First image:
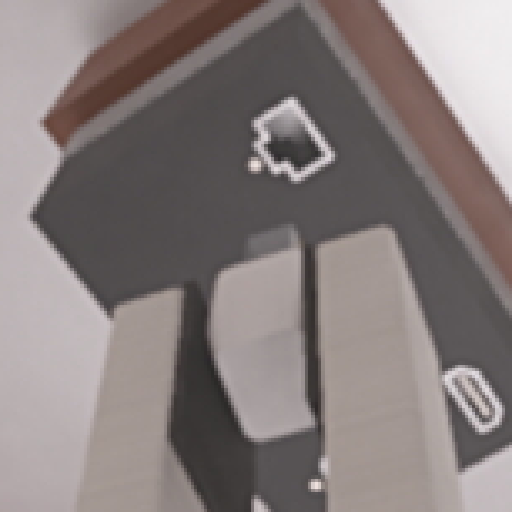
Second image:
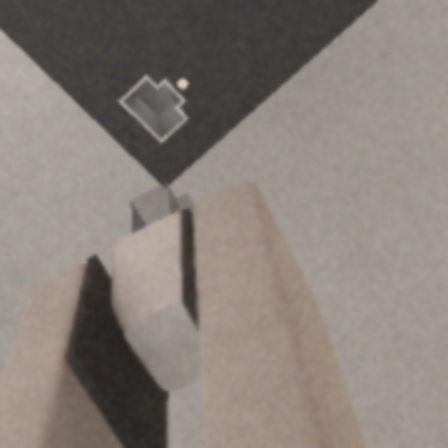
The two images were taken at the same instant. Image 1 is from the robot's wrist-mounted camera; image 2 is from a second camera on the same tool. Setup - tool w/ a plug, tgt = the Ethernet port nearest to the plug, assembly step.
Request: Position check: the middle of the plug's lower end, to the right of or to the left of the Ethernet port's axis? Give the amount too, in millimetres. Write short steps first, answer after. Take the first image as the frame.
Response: Tip at x=283, y=266, Ethernet port at x=293, y=140
Gap along the axis ≈ 54.7 mm
Pushed straight in, it lands at x=294, y=139
Its miss has a component of 0.1 px to the right
Scale that way ≈ 5.46 px/mm
Offset = 0.1 / 5.46 = 0.0 mm
Answer: 0.0 mm

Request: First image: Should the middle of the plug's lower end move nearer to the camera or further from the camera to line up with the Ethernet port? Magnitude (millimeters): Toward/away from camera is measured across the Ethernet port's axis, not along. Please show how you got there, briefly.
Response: The first image: tip at x=283, y=266, Ethernet port at x=293, y=140
The second image: tip at x=165, y=218, Ethernet port at x=154, y=109
Let g be the gap along the axis, d the offset away from the first image's camera, and s the offset to the right in the first image
s ≈ 0.0 mm
In the first image it looks 17.8 mm out along the axis: 0.33 g + 0.95 d = 17.8
In the second image it looks 17.6 mm out along the axis: 0.32 g - 0.95 d - 0.01 s = 17.6
Solving: g = 54.5 mm, d = -0.2 mm
Answer: Further, 0.2 mm

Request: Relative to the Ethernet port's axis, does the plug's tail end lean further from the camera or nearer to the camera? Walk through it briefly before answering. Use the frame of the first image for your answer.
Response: If it were straight, the plug would be seen about 25° from end-on
It's seen about 23° from end-on
Its tail end leans 25 - 23 = 2° nearer to the camera, so its tip points further from the camera
Answer: Nearer

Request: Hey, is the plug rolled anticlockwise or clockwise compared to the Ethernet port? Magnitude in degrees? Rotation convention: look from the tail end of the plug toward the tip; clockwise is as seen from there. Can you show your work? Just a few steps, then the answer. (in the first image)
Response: Across its tip, its midline runs from x=254, y=275 to x=313, y=257
Matched to the Ethernet port, that would run from x=258, y=282 to x=309, y=250
So it's rolled about 15° clockwise
Answer: Clockwise, 15°
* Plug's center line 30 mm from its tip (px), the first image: x=276, y=363
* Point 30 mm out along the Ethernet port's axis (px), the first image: x=288, y=201
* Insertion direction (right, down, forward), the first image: [0.04, -0.38, 0.92]
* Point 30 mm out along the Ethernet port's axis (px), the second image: x=159, y=161
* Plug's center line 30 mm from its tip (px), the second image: x=176, y=322
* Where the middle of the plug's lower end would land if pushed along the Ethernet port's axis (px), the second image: x=154, y=109

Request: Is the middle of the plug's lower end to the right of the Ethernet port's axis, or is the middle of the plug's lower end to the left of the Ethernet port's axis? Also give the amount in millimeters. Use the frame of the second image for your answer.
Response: 0.0 mm
